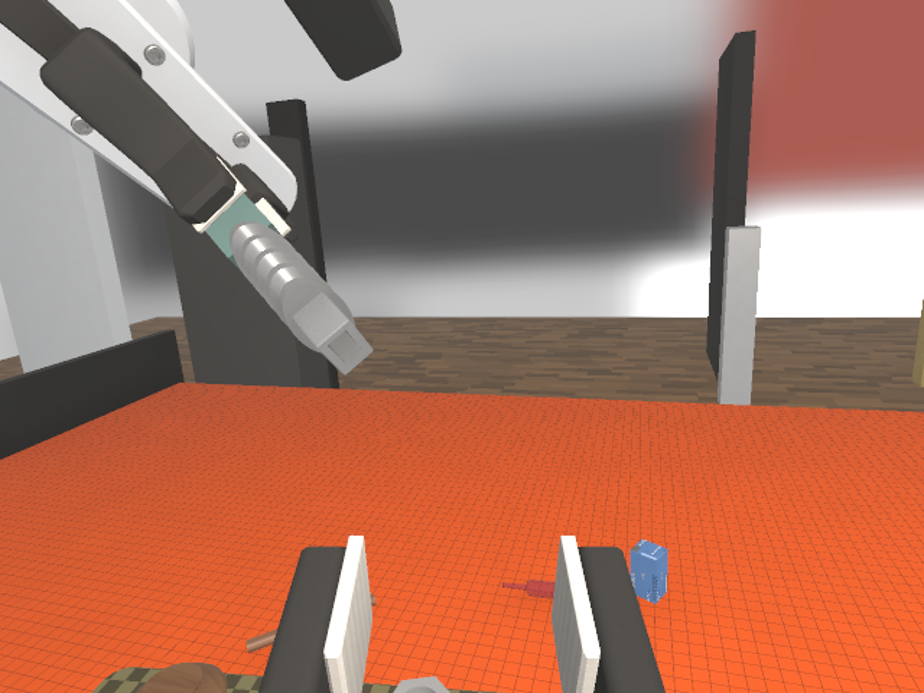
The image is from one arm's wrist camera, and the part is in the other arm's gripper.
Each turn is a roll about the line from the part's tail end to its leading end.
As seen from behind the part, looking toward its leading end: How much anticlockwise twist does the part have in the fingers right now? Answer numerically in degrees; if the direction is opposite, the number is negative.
8.3

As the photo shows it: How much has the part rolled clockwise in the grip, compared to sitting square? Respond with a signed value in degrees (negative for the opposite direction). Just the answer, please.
8.3

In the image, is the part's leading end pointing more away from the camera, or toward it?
toward

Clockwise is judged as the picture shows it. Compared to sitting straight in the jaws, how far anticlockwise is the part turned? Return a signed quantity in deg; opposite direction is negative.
-8.3
